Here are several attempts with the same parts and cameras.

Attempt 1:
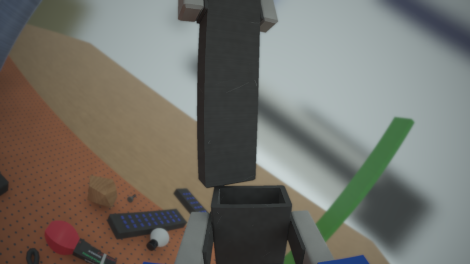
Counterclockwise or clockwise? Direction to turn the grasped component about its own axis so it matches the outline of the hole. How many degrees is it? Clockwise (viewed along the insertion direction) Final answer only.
26° clockwise
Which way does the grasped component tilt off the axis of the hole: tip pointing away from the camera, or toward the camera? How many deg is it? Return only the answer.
5° toward
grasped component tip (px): (227, 181)
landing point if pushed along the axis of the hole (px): (227, 183)
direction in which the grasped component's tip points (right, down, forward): [-0.03, 0.98, 0.19]

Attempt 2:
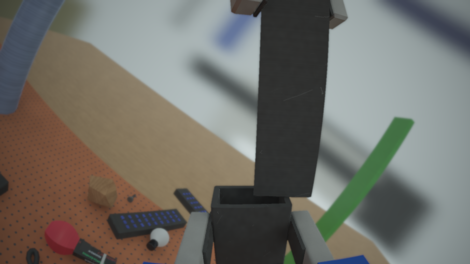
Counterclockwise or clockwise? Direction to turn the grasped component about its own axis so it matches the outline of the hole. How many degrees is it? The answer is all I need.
5° counterclockwise
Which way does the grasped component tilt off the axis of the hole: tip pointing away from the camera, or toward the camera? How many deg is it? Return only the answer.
1° away
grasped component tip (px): (281, 191)
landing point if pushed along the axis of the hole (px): (281, 192)
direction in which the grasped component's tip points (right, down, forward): [-0.03, 0.95, 0.31]

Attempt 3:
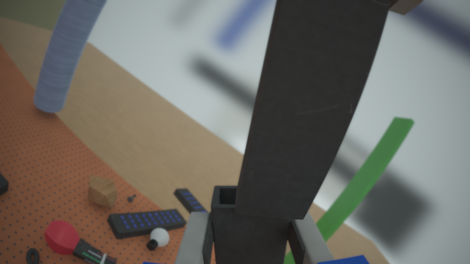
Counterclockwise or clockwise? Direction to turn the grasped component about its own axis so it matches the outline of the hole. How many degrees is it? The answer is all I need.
1° counterclockwise
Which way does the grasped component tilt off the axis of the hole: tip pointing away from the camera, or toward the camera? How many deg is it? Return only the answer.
16° away
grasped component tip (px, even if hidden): (268, 207)
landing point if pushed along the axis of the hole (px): (268, 214)
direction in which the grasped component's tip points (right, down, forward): [-0.18, 0.83, 0.53]

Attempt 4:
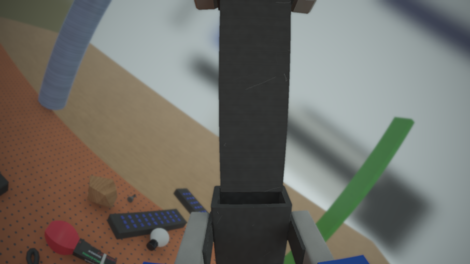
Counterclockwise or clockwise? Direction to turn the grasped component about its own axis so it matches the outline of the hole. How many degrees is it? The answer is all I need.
0°
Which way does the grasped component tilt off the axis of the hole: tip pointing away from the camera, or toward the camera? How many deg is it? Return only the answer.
0°
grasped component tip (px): (251, 187)
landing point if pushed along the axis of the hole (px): (250, 195)
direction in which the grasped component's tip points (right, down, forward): [-0.02, 0.96, 0.28]

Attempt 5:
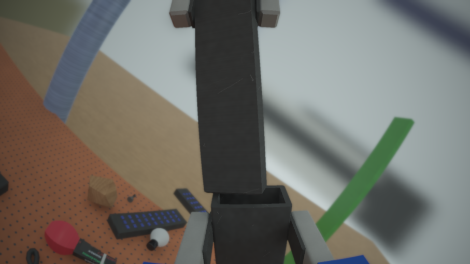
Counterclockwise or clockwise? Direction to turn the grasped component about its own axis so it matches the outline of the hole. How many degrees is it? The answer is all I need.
17° counterclockwise
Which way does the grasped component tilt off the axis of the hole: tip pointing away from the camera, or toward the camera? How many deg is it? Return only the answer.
11° toward
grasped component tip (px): (235, 190)
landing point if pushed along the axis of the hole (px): (235, 195)
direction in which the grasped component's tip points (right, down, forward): [0.06, 0.99, 0.09]

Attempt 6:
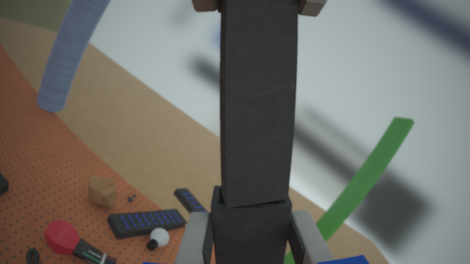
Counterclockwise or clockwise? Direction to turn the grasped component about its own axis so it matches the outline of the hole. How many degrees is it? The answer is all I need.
14° clockwise
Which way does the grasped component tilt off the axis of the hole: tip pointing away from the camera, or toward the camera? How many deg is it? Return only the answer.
0°
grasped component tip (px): (254, 198)
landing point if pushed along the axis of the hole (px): (254, 201)
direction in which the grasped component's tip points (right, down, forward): [-0.02, 0.96, 0.28]
